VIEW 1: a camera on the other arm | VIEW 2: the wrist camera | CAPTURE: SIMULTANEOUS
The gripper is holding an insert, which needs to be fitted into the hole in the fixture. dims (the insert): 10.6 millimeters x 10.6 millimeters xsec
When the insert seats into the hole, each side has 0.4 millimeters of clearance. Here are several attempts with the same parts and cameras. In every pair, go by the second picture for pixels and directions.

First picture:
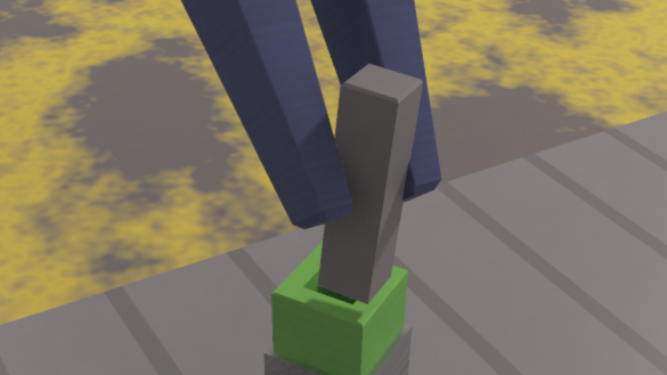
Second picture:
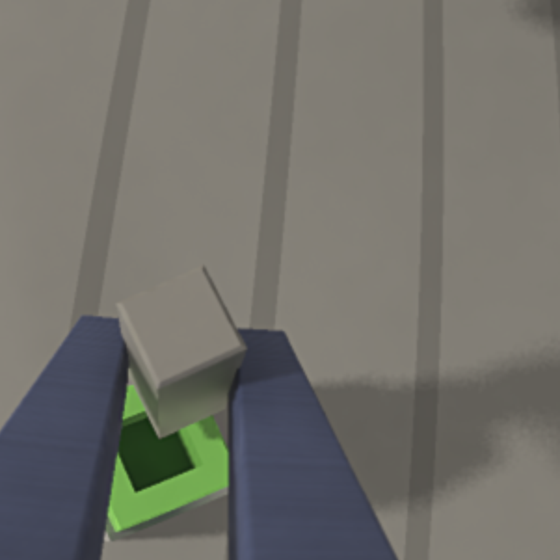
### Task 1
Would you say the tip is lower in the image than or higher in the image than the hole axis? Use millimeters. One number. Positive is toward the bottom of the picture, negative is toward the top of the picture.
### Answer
-8
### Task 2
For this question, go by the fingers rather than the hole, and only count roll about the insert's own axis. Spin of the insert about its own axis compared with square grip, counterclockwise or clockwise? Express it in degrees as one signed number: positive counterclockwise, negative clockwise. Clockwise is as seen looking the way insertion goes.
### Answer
30
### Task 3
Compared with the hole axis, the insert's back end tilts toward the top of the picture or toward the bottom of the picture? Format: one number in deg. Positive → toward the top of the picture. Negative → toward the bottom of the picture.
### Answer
2
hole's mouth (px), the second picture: [154, 445]
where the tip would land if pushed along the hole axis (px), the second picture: [173, 398]

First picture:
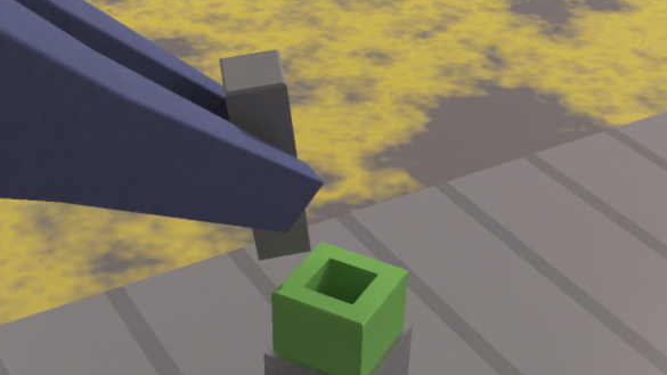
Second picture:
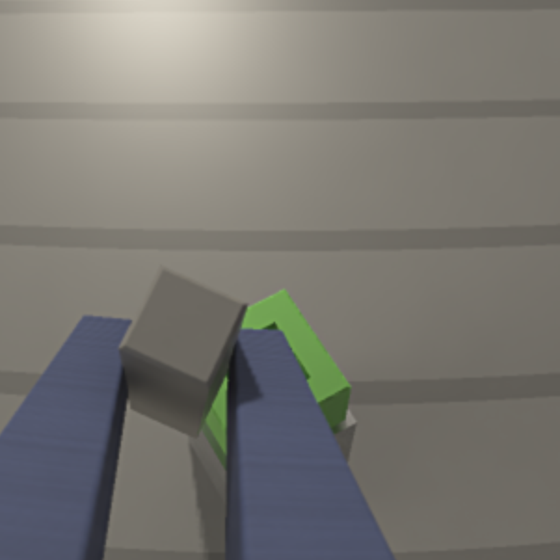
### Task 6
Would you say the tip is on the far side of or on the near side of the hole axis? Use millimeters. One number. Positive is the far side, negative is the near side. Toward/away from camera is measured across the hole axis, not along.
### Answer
-5
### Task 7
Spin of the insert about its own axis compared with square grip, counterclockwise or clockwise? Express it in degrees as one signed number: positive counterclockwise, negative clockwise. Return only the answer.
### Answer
-20
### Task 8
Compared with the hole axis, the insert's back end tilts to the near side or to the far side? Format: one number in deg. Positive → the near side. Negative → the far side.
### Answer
12
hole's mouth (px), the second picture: [261, 365]
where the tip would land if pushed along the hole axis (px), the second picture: [181, 405]
